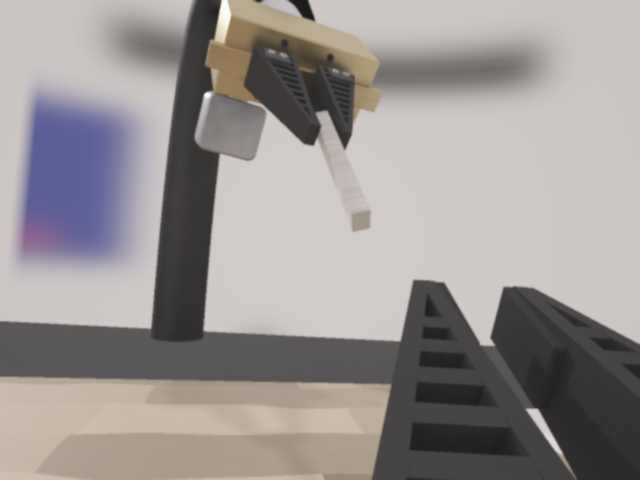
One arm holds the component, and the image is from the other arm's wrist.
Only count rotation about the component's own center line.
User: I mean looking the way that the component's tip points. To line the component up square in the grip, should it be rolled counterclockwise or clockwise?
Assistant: counterclockwise
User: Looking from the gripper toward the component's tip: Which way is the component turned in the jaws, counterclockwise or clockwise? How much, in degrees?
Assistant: clockwise, 25.5°
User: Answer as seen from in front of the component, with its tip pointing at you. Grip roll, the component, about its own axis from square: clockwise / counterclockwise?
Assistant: counterclockwise
